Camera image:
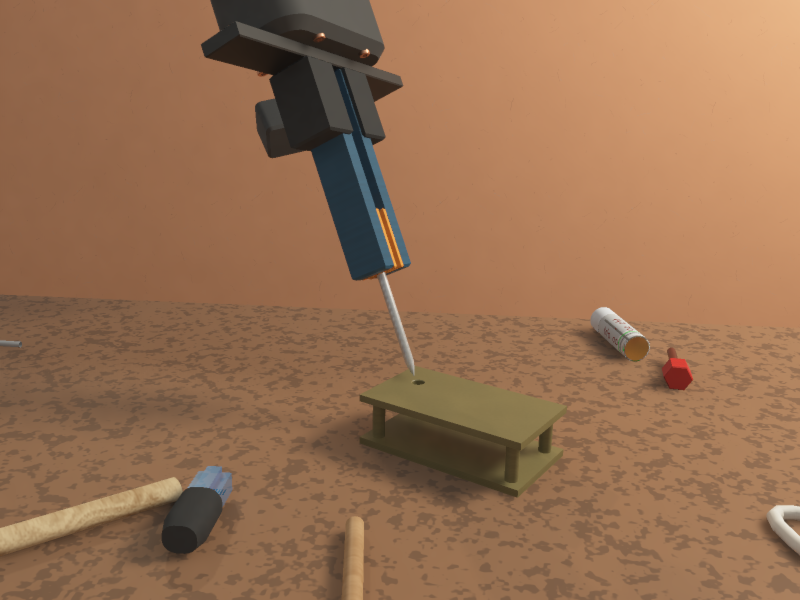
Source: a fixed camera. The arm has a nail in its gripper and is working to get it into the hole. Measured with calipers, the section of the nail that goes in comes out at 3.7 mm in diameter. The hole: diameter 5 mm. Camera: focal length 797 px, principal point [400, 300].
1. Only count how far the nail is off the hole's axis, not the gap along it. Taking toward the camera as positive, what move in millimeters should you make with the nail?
4 mm

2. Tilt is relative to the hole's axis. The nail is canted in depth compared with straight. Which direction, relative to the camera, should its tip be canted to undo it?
Away from the camera

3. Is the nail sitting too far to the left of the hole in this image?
Yes

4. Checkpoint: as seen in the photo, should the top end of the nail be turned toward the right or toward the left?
right

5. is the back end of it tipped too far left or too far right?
left

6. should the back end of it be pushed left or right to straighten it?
right
